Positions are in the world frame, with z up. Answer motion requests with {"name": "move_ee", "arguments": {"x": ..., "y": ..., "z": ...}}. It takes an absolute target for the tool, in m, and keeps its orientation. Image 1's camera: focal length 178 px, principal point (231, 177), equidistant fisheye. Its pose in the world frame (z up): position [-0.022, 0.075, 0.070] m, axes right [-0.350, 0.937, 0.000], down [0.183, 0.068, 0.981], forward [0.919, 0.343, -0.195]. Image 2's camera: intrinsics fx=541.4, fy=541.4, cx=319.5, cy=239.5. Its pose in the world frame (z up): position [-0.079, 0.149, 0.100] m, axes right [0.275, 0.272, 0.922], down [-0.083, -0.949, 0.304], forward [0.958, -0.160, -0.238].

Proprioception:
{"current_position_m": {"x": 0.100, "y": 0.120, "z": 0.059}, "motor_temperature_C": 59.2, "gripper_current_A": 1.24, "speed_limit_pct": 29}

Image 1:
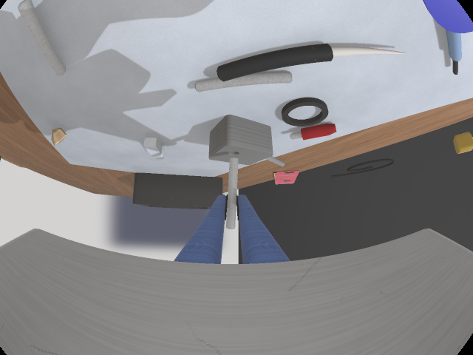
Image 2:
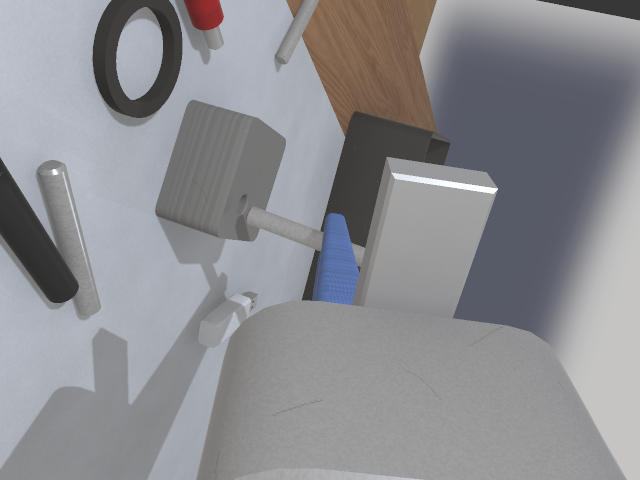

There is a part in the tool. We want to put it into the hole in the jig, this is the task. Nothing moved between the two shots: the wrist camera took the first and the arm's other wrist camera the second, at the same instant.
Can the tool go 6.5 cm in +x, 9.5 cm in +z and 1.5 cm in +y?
{"name": "move_ee", "arguments": {"x": 0.165, "y": 0.135, "z": 0.154}}
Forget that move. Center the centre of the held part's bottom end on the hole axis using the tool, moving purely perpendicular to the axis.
{"name": "move_ee", "arguments": {"x": 0.105, "y": 0.122, "z": 0.059}}
